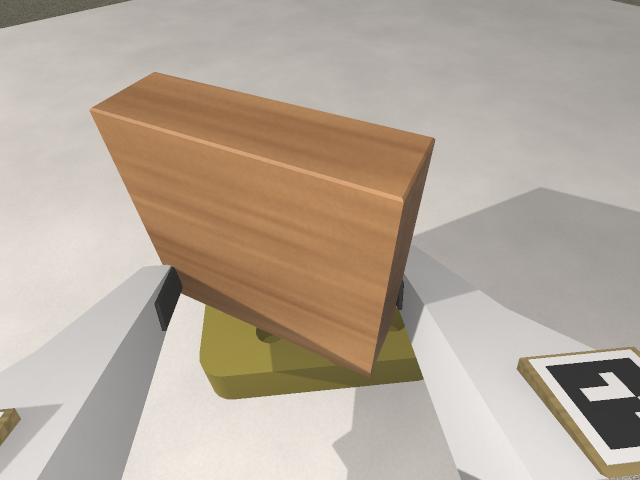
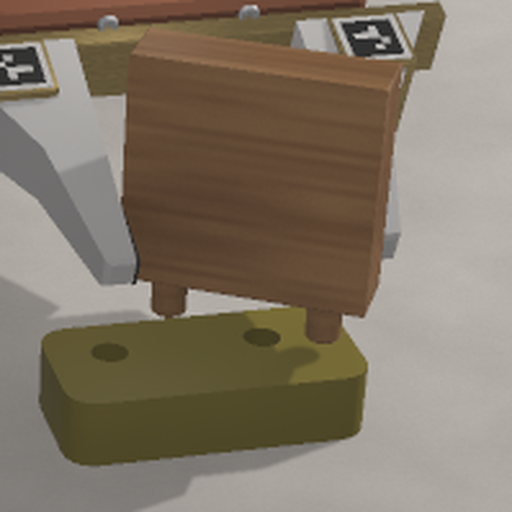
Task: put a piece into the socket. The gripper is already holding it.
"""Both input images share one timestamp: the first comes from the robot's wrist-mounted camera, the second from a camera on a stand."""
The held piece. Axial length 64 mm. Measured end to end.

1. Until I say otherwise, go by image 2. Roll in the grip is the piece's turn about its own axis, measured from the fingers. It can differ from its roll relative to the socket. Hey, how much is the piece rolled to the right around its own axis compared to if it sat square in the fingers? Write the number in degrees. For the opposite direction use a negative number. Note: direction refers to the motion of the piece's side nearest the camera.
-31
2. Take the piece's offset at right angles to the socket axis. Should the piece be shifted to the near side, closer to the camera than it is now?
Yes
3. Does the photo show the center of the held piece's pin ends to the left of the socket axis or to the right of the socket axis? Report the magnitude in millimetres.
Right, 12.6 mm
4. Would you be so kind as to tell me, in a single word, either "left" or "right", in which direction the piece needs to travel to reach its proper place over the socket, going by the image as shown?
left
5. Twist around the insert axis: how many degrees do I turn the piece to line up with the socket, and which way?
31°, counterclockwise
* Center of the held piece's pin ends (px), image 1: (283, 327)
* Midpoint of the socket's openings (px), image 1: (331, 324)
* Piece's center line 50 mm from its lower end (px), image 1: (262, 187)
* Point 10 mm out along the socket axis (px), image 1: (332, 304)
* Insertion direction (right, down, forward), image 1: [0.01, 0.69, 0.73]
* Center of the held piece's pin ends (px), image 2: (244, 323)
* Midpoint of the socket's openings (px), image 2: (186, 344)
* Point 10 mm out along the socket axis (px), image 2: (188, 305)
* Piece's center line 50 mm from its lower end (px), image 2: (260, 117)
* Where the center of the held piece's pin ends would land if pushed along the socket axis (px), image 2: (243, 335)
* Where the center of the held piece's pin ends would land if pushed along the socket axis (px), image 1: (284, 332)
